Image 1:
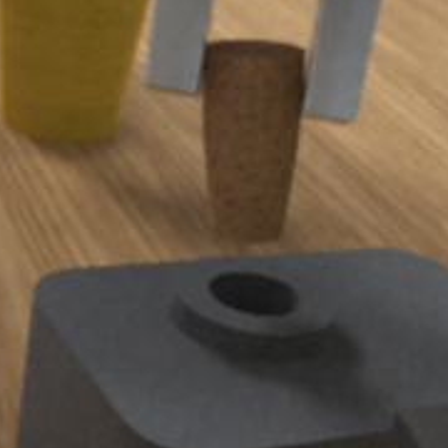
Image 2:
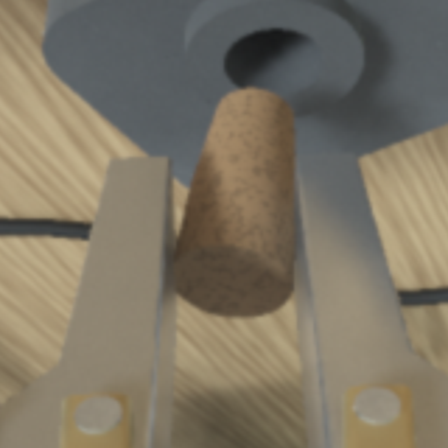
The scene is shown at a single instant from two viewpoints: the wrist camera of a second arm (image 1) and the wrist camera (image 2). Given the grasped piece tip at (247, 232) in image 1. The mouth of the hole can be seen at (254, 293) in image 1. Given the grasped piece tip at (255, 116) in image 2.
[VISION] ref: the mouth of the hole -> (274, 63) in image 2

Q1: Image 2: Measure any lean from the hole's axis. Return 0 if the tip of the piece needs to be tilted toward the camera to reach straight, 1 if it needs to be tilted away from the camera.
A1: 0
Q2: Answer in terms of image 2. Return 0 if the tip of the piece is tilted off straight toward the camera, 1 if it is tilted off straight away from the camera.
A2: 1
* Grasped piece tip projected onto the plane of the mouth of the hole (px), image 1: (235, 289)
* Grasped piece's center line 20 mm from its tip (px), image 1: (251, 119)
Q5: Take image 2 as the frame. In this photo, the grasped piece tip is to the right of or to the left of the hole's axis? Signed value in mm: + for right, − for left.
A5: -3
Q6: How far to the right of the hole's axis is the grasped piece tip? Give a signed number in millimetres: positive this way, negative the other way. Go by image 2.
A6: -3
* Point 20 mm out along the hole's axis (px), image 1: (275, 189)
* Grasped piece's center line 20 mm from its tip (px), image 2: (241, 214)
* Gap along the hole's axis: 11 mm
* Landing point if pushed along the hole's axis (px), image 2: (253, 63)
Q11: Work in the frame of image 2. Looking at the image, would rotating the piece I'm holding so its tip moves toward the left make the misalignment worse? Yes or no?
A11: No
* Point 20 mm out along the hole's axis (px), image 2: (279, 160)
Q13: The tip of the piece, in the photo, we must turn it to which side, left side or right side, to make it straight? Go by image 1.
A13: left
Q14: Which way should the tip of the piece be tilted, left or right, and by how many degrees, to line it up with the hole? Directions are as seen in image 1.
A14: Left, 8 degrees
